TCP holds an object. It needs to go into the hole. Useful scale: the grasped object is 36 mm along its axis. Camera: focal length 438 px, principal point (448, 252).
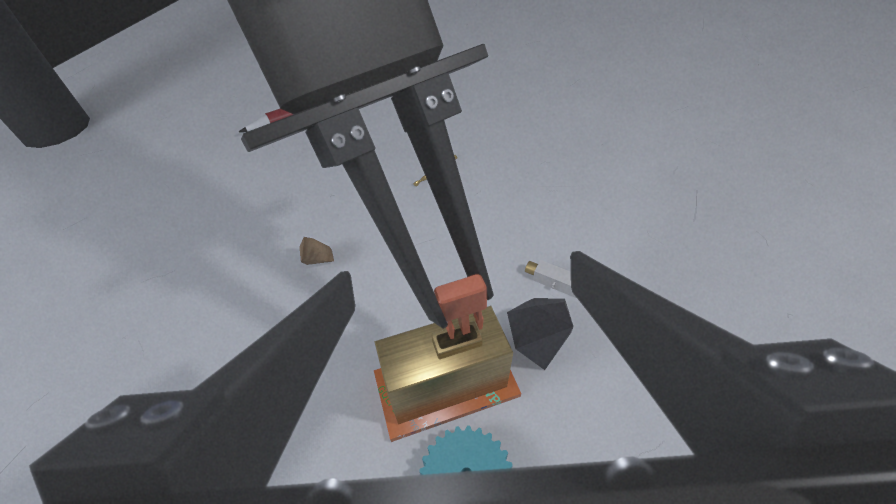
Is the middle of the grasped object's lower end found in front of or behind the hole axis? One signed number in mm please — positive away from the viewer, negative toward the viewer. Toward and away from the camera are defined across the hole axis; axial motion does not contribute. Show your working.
Leading end at (464, 328), hole at (457, 336)
Gap along the axis ≈ 1.8 mm
Pushed straight in, it lands at (464, 329)
Its miss has a component of 6.6 px away from the viewer
Scale that way ≈ 1.68 px/mm
Offset = 6.6 / 1.68 = 3.9 mm
Answer: 3.9

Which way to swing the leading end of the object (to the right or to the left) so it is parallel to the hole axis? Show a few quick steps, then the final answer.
Leading end at (464, 328)
30 mm back along its center line: (460, 295)
If it were straight, that would be at (464, 296)
The difference has a component of 3.4 px to the left
At about 2.1 px/mm, that's 3.4 / 2.1 = 1.6 mm
Its back end leans asin(1.6 / 30) = 3° that way, so its leading end points to the right
Answer: left

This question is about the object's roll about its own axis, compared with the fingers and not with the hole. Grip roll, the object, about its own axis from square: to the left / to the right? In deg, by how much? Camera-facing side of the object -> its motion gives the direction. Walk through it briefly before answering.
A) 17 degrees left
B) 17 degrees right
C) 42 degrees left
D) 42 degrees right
Across its leading end, its midline runs from (448, 333) to (480, 323)
Square in the fingers, that would run from (450, 337) to (477, 319)
So it's rolled about 17° to the left
Answer: A

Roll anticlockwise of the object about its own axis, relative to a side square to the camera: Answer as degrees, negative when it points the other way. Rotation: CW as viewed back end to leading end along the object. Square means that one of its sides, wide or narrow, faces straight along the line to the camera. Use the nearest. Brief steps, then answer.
Across its leading end, its midline runs from (448, 333) to (480, 323)
Square to the camera, that would run from (447, 330) to (481, 326)
So it's rolled about 14° anticlockwise
Answer: 14

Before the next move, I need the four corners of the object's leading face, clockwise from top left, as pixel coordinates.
(446, 327), (477, 317), (482, 328), (450, 339)

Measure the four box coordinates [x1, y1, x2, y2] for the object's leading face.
[446, 317, 482, 339]

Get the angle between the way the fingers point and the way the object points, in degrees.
32

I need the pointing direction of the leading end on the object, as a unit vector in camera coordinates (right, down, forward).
[0.08, 0.66, 0.75]
